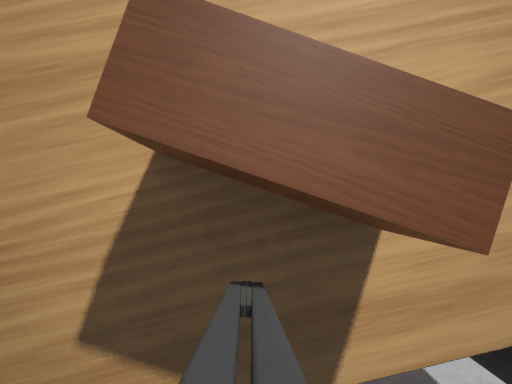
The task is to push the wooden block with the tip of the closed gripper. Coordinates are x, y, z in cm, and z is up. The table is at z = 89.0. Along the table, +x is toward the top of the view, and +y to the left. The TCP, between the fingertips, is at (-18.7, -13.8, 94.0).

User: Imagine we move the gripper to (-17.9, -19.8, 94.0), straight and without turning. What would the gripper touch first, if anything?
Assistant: Nothing

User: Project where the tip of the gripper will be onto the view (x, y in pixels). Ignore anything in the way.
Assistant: (366, 269)

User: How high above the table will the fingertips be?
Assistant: 5.0 cm

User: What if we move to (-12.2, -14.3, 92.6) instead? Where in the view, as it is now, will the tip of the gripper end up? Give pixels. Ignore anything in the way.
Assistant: (254, 159)

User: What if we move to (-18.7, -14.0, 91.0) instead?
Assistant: (249, 270)
